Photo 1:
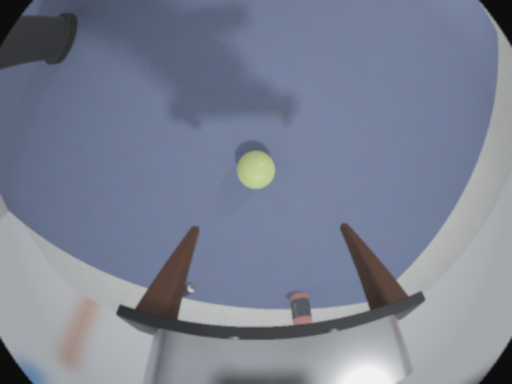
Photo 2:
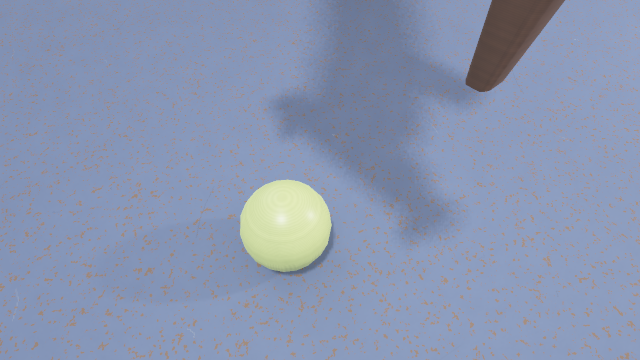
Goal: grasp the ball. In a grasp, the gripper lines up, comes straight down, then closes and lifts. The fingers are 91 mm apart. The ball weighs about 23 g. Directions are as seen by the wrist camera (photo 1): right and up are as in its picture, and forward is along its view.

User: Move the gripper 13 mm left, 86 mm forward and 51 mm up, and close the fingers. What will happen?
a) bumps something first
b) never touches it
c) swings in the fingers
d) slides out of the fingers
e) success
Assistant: e

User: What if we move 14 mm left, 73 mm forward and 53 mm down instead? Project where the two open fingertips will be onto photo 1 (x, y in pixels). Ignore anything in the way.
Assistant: (209, 262) and (294, 262)

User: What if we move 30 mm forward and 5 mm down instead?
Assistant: (210, 227) and (323, 225)

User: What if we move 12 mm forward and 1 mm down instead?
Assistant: (204, 227) and (332, 224)

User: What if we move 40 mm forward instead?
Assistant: (213, 219) and (320, 217)
